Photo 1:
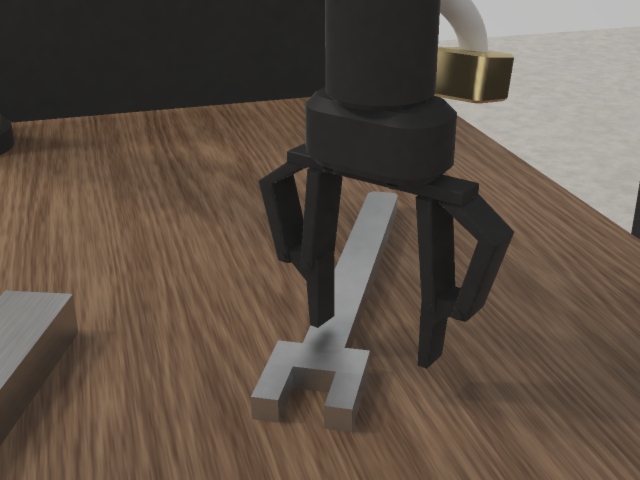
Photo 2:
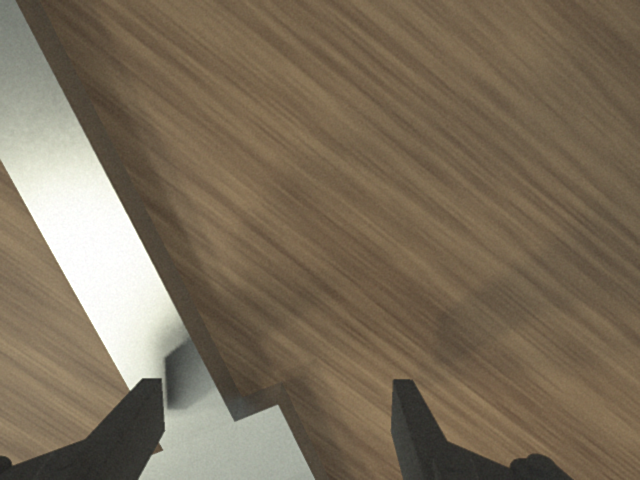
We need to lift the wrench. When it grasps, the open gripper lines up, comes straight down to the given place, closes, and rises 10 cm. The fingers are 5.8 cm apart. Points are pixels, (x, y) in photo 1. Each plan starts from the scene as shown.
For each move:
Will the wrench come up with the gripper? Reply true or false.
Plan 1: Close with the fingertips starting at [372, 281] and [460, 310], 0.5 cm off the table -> false
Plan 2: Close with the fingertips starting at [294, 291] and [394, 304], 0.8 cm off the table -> true
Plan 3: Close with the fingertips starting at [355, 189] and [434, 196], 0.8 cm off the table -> false
